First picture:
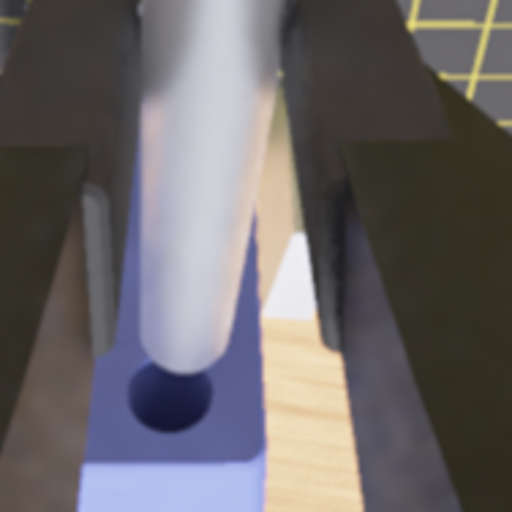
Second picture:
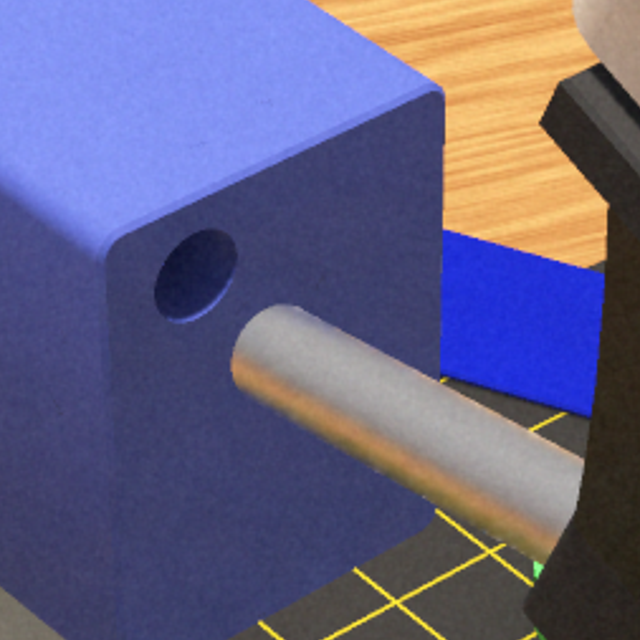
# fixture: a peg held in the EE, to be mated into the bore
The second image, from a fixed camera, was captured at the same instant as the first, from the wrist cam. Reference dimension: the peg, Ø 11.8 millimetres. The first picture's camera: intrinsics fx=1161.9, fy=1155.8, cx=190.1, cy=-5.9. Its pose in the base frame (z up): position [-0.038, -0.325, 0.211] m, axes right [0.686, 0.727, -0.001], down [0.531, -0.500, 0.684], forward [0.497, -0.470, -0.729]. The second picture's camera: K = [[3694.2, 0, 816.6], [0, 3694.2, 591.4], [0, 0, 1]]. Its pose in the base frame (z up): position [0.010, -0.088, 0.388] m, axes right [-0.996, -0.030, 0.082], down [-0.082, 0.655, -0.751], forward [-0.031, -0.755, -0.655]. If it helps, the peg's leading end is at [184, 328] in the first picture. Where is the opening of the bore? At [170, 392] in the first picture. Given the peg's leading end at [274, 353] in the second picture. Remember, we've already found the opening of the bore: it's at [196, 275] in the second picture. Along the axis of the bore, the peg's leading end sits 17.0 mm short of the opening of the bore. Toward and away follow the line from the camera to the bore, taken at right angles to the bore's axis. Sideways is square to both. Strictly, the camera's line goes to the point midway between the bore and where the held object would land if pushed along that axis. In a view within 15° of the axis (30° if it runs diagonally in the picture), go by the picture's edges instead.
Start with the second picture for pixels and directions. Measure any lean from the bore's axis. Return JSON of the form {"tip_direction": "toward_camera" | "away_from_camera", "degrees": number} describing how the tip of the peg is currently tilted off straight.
{"tip_direction": "away_from_camera", "degrees": 11}
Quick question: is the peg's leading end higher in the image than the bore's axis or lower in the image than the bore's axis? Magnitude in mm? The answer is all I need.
2 mm lower
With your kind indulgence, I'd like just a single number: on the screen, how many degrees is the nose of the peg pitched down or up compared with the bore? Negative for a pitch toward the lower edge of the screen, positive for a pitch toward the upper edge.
-5°
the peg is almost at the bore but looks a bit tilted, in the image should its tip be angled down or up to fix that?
its tip should be angled up.
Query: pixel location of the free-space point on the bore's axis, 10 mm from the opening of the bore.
[252, 316]
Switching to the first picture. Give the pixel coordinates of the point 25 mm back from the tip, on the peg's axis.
[192, 253]
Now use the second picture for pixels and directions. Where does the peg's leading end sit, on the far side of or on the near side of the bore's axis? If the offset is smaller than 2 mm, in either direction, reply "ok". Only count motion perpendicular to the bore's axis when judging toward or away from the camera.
ok
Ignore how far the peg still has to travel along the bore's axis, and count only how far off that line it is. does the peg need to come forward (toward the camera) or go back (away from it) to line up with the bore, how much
back, 1 mm
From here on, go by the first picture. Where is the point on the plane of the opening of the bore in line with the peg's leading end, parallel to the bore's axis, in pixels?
[187, 391]
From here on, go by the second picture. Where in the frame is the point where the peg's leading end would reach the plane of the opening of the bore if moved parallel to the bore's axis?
[179, 284]
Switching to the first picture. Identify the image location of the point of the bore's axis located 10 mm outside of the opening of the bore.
[167, 356]
